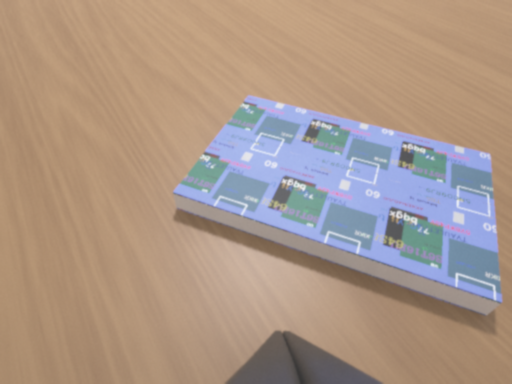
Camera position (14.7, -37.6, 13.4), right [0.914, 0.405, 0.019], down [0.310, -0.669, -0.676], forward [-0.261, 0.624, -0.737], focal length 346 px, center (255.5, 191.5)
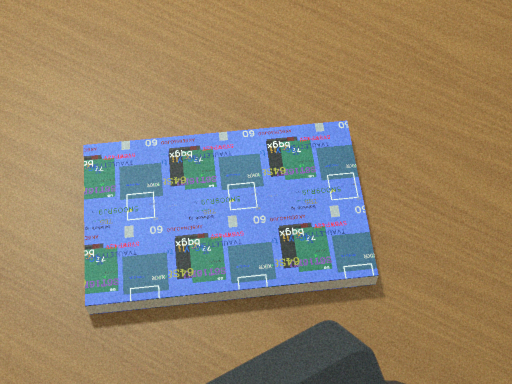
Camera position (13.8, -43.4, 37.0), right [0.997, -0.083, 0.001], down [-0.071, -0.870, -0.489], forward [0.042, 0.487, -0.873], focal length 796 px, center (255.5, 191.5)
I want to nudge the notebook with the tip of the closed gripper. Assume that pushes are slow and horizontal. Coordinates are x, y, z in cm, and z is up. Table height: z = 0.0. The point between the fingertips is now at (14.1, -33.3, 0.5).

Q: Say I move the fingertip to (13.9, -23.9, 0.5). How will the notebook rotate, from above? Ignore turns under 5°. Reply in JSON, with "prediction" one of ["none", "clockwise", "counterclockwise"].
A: {"prediction": "none"}
